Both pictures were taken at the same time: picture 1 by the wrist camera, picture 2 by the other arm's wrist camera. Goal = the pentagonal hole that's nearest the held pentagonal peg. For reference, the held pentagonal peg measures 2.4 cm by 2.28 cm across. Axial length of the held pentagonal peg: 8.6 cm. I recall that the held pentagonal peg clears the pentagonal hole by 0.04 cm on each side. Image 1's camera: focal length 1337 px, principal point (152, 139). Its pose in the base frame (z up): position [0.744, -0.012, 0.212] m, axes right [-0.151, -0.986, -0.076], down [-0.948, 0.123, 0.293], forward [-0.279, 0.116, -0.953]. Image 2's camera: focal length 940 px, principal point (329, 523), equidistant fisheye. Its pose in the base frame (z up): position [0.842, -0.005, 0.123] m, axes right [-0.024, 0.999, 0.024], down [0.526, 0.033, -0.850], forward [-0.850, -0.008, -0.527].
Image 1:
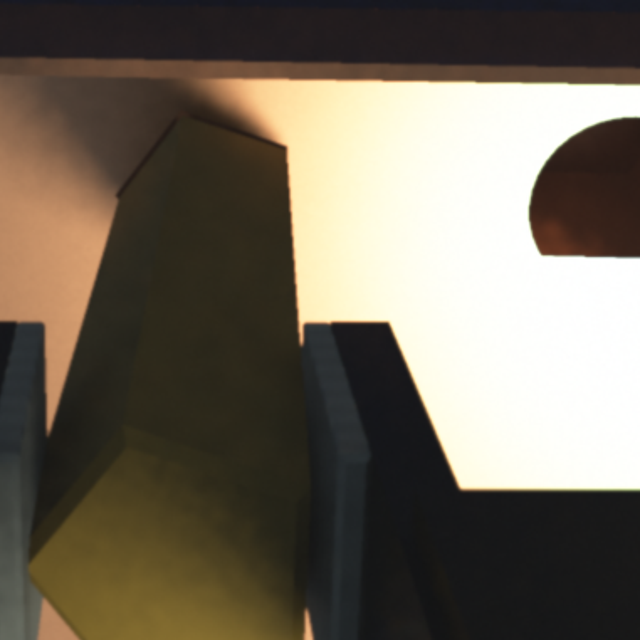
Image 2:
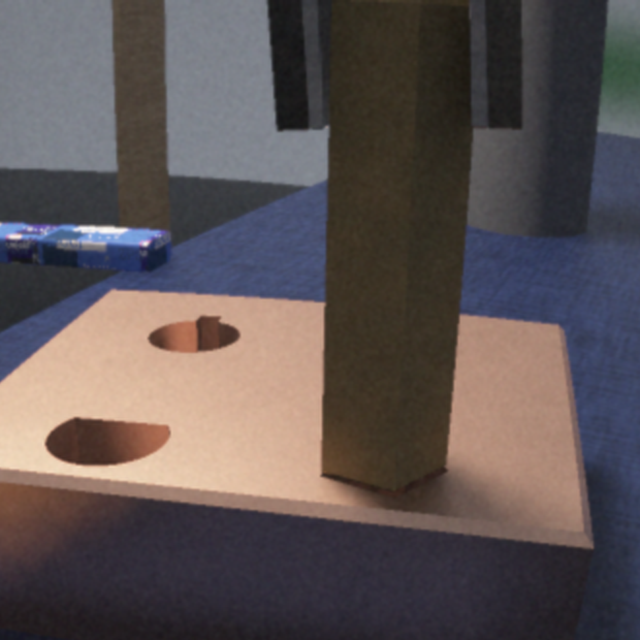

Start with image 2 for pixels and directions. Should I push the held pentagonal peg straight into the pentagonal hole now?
Yes. It's lined up and straight, so push it straight in.
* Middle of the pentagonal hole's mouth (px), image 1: (209, 197)
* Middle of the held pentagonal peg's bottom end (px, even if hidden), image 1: (211, 198)
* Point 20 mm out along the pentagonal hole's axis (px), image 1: (203, 252)
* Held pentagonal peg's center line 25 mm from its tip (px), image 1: (204, 268)
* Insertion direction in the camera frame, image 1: [0.08, -0.29, 0.95]
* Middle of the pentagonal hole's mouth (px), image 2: (381, 463)
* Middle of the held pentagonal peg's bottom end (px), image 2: (380, 462)
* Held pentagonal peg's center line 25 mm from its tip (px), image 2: (386, 339)
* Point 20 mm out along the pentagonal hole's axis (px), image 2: (387, 366)
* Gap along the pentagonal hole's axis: 0.2 mm
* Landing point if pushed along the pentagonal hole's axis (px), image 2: (380, 463)
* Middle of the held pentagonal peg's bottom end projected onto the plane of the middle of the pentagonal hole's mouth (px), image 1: (211, 197)

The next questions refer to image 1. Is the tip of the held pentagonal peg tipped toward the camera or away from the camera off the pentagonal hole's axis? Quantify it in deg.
0 deg
